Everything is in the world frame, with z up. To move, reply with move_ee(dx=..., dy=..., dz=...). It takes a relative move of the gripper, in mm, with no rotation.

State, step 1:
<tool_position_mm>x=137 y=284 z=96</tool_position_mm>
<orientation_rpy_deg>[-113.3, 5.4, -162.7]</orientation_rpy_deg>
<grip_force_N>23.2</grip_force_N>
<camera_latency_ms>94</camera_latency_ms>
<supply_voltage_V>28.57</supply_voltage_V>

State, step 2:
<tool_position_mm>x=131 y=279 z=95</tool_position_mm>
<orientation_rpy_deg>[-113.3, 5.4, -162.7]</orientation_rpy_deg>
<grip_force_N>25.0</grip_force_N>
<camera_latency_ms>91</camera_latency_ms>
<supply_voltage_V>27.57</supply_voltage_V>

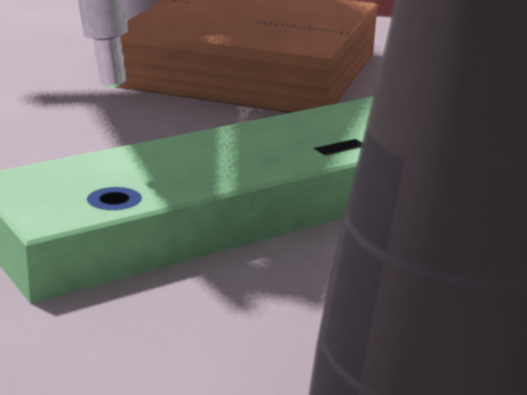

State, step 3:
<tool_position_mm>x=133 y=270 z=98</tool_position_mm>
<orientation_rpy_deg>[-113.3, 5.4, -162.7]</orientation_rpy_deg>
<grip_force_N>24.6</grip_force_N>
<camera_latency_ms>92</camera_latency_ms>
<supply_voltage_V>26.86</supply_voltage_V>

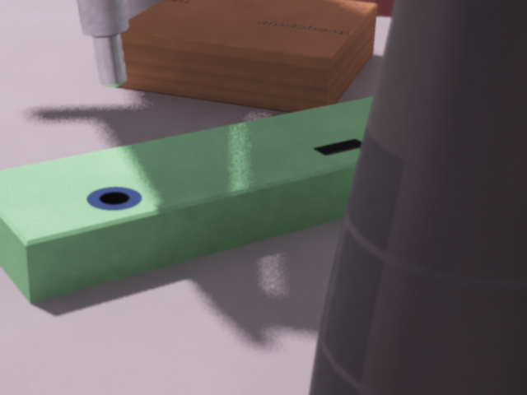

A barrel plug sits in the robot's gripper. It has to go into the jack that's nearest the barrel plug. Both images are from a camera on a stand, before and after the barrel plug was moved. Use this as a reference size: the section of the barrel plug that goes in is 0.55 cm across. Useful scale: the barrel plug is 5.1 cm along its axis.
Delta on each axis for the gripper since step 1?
x=-4 y=-14 z=2
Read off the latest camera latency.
92 ms
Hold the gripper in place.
move_ee(dx=0, dy=0, dz=0)
